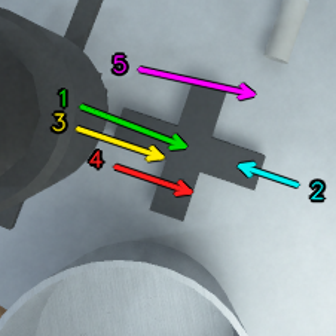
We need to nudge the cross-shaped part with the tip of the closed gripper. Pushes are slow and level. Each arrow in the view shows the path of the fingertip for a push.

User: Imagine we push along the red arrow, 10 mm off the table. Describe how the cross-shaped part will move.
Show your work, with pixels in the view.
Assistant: The push goes from (116, 167) to (189, 191).
In the view, it goes mostly right.
The center of mass is at (188, 148).
The push's line passes below the center of mass.
Pushing right, below the center of mass, turns it counterclockwise.
Answer: It slides, and turns counterclockwise by about 25° (seen from above).
